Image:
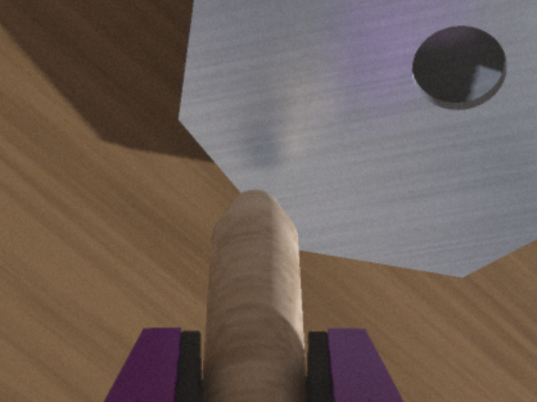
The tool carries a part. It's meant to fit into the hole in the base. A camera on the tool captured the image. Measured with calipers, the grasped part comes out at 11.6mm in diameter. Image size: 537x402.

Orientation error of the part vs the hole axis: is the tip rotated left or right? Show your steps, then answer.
Tip at (254, 209)
30 mm back along its center line: (254, 365)
If it were straight, that would be at (233, 359)
The difference has a component of 20.4 px right
At about 8.81 px/mm, that's 20.4 / 8.81 = 2.3 mm
Its tail end leans asin(2.3 / 30) = 4° that way, so its tip points left
=> left
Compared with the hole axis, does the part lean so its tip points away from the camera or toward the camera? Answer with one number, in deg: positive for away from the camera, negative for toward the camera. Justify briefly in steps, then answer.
Tip at (254, 209)
30 mm back along its center line: (254, 365)
If it were straight, that would be at (233, 359)
The difference has a component of 6.3 px away from the camera
At about 6.94 px/mm, that's 6.3 / 6.94 = 0.9 mm
Its tail end leans asin(0.9 / 30) = 2° that way, so its tip points toward the camera
=> -2
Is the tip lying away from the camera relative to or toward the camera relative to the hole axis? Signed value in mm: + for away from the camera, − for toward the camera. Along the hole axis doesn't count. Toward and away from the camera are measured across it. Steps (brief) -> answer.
Tip at (254, 209), hole at (459, 68)
Gap along the axis ≈ 8.0 mm
Pushed straight in, it lands at (259, 178)
Its miss has a component of 107.6 px away from the camera
Scale that way ≈ 6.16 px/mm
Offset = 107.6 / 6.16 = 17.5 mm
=> +17.5
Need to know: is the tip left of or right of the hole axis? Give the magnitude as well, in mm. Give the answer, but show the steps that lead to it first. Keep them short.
Tip at (254, 209), hole at (459, 68)
Gap along the axis ≈ 8.0 mm
Pushed straight in, it lands at (259, 178)
Its miss has a component of 202.0 px left
Scale that way ≈ 7.06 px/mm
Offset = 202.0 / 7.06 = 28.6 mm
=> 28.6 mm left
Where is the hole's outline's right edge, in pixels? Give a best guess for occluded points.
(506, 67)
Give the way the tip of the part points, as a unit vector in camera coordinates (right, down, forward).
[0.00, -0.43, 0.90]
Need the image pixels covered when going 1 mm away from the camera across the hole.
6.6
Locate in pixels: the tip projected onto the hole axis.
(465, 95)
